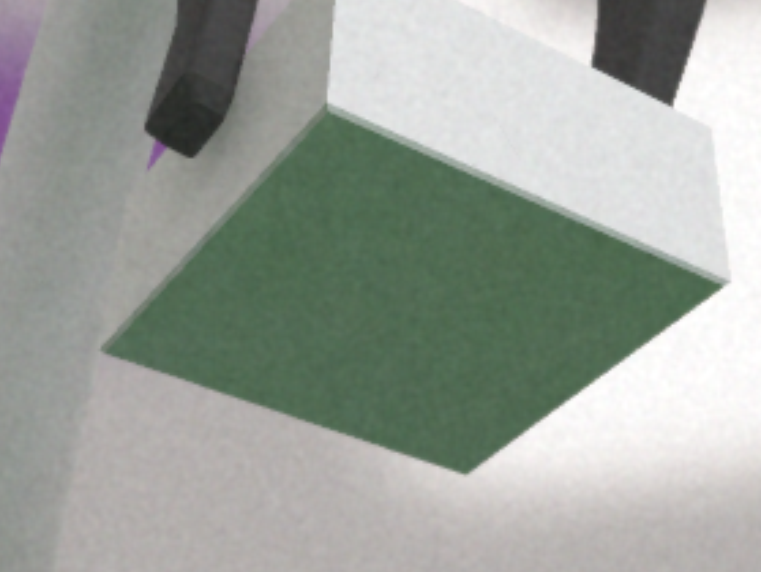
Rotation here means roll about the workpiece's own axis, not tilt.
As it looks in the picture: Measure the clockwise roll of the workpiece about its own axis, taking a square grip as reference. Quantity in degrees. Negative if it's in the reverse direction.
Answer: 0
